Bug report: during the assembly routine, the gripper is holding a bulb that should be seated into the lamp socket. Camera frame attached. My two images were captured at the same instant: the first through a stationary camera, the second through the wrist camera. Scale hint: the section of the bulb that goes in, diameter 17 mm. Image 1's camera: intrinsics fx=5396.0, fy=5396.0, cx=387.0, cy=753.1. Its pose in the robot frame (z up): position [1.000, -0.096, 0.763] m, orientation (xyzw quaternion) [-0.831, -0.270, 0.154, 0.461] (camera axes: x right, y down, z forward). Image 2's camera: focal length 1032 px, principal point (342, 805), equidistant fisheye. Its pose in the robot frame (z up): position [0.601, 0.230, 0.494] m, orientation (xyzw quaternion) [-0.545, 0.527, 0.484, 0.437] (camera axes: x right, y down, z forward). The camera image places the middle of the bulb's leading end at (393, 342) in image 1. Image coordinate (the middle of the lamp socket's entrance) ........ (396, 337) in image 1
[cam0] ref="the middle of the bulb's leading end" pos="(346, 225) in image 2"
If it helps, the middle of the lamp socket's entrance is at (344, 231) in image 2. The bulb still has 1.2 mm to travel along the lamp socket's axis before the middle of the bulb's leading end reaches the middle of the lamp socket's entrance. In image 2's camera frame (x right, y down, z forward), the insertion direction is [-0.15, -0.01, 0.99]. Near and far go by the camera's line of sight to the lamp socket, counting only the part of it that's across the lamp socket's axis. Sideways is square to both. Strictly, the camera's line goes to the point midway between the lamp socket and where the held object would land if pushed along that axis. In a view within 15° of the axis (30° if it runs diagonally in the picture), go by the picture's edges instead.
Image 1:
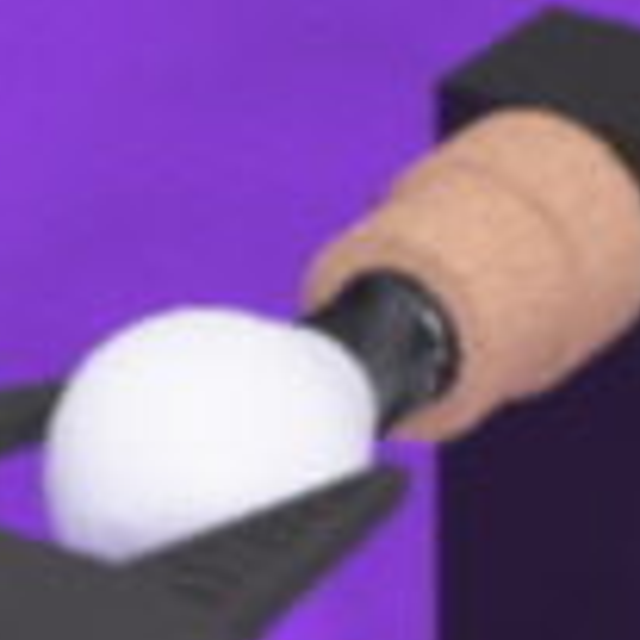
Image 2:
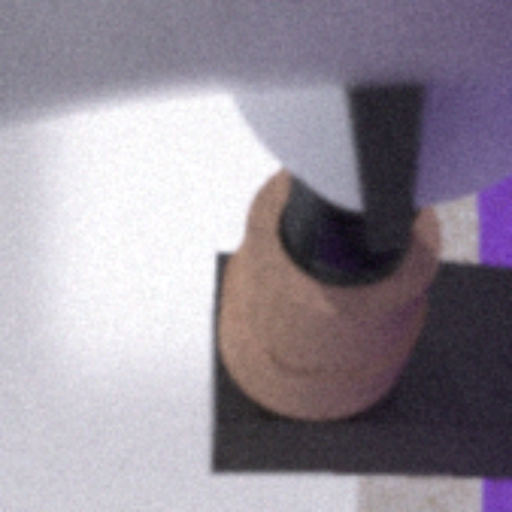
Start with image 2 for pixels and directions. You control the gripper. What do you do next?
It's lined up and straight, so guide it straight in.
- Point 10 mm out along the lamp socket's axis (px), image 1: (349, 371)
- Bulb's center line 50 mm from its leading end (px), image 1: (145, 515)
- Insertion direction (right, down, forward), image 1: [0.54, -0.45, 0.71]
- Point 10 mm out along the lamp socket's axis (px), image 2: (357, 192)
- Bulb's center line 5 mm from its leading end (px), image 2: (352, 206)
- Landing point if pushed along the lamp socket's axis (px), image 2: (345, 229)
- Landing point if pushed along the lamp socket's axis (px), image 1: (398, 338)
